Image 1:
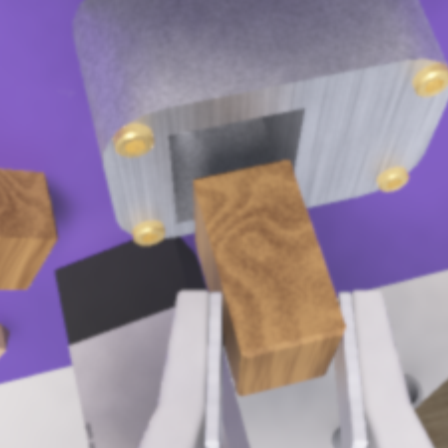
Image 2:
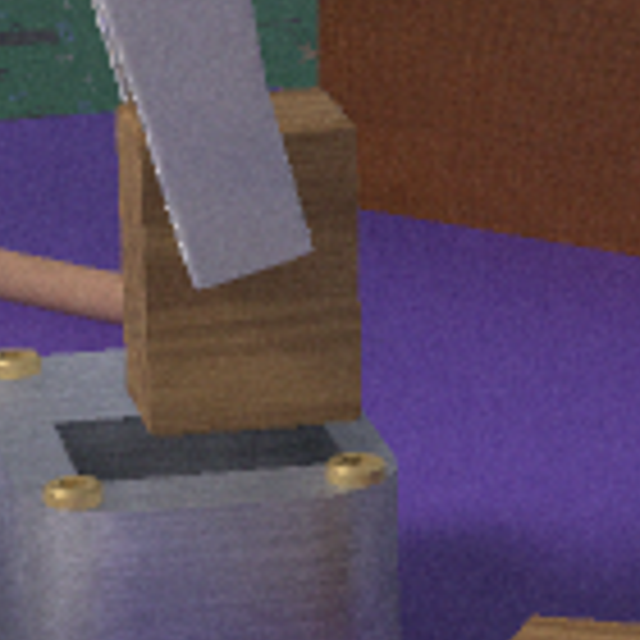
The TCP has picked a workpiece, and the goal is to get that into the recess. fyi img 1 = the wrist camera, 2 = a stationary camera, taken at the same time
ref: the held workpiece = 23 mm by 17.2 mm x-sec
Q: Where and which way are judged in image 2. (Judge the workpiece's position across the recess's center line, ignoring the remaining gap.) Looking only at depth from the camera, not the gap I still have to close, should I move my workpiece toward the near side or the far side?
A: Toward the near side.
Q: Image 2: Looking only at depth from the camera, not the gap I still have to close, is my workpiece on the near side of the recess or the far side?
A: It's on the far side.
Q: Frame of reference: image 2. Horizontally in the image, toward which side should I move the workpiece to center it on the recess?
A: The left.
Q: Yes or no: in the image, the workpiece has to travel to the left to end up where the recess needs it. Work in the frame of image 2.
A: Yes
